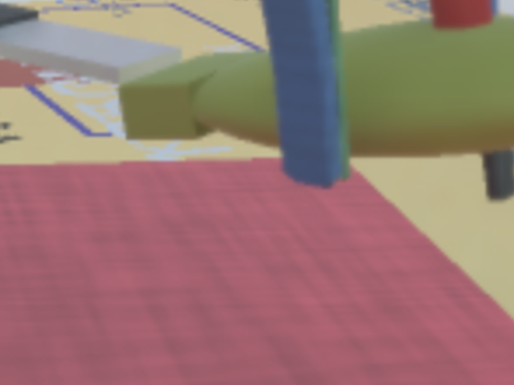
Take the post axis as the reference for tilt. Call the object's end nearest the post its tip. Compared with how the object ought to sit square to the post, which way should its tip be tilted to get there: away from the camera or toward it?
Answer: Toward it
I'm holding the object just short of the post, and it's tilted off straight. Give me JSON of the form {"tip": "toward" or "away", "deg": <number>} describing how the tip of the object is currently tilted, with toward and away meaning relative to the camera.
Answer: {"tip": "away", "deg": 6}
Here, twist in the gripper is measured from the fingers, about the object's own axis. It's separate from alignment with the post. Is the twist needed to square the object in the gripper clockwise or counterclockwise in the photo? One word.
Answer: counterclockwise
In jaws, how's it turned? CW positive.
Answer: +10°
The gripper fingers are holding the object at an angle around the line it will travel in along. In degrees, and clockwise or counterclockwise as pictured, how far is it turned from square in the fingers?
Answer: 10 degrees, clockwise
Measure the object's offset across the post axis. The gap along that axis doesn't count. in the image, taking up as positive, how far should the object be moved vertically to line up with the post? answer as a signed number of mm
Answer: +4.8 mm
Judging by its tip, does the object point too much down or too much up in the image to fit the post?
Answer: down
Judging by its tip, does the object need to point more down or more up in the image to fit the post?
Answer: up
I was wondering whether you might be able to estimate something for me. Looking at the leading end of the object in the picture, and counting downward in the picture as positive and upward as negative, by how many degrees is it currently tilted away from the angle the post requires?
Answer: +12°
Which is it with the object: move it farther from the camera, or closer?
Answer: Move it farther from the camera, 8.5 mm.
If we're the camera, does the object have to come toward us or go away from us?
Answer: away from us
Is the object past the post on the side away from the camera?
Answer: No
